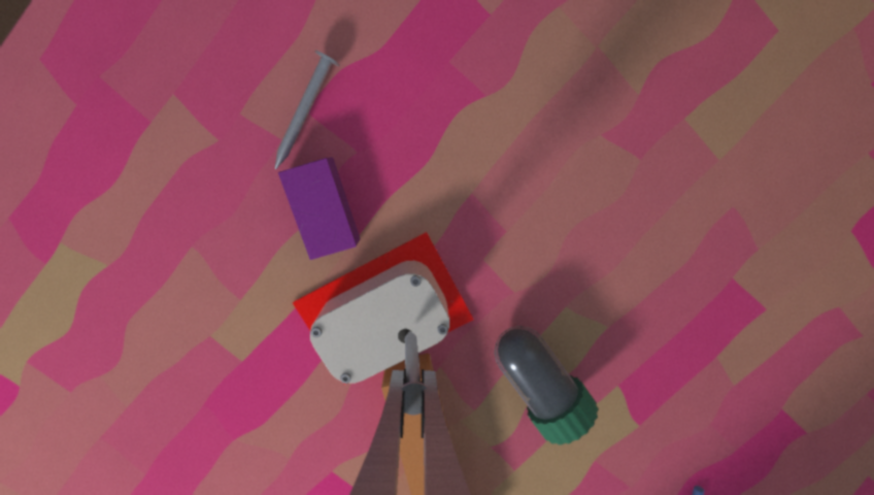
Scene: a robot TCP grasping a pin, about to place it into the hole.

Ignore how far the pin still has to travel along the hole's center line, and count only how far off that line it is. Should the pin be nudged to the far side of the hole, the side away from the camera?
Yes
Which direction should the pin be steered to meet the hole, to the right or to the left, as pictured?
It should be steered to the left.
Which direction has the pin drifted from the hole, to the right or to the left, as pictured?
It has drifted to the right.
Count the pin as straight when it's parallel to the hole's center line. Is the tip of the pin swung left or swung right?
It's swung left.
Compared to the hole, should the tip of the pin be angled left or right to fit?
Right.
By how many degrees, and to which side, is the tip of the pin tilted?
2° to the left
